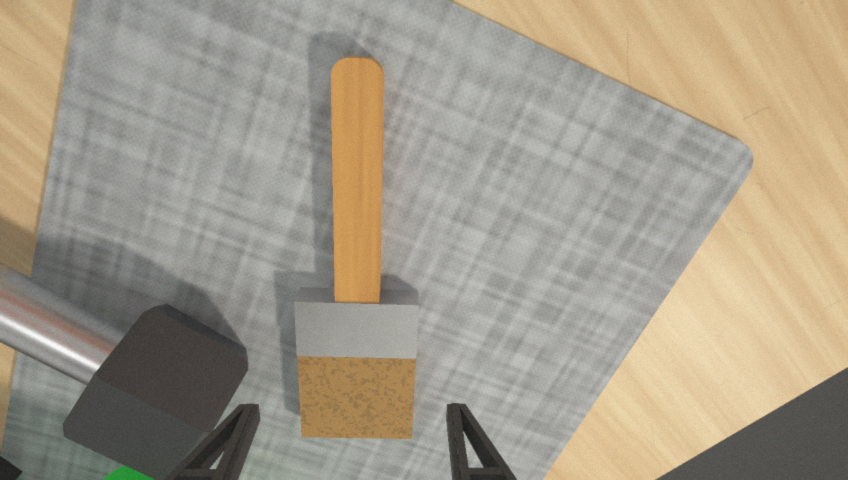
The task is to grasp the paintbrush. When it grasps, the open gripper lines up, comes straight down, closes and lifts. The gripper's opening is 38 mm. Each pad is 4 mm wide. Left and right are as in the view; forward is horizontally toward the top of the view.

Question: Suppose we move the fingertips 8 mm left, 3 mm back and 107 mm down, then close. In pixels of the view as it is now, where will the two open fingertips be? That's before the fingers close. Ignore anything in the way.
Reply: (310, 233) and (406, 234)

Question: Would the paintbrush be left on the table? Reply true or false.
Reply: false

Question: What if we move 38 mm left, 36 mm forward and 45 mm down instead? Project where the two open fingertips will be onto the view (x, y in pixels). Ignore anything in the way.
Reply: (140, 182) and (290, 184)

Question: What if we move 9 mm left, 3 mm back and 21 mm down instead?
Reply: (244, 362) and (401, 362)

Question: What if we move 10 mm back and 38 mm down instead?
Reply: (300, 348) and (436, 348)

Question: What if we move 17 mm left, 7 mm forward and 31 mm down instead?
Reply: (220, 306) and (371, 307)
